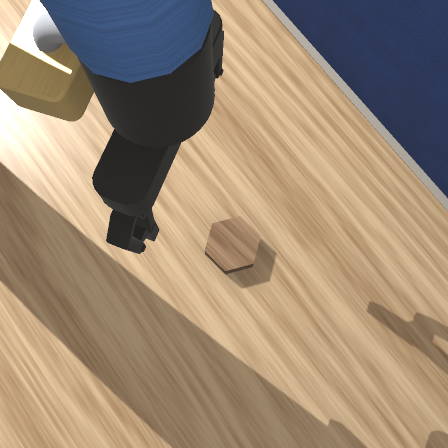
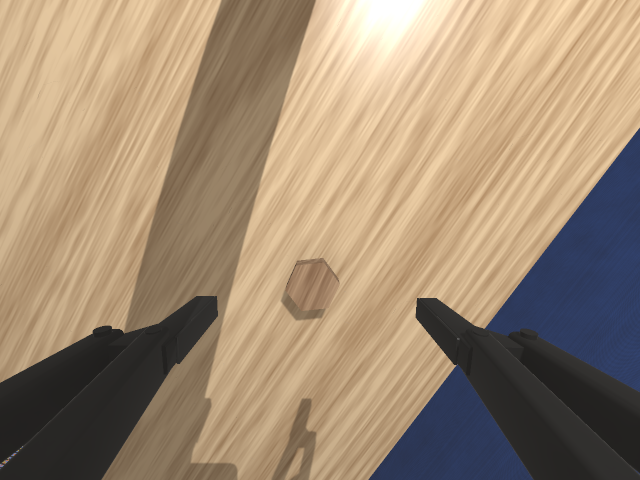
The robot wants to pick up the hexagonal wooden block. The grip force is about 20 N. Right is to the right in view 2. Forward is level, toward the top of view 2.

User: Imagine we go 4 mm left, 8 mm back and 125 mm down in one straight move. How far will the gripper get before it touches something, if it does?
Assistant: All the way
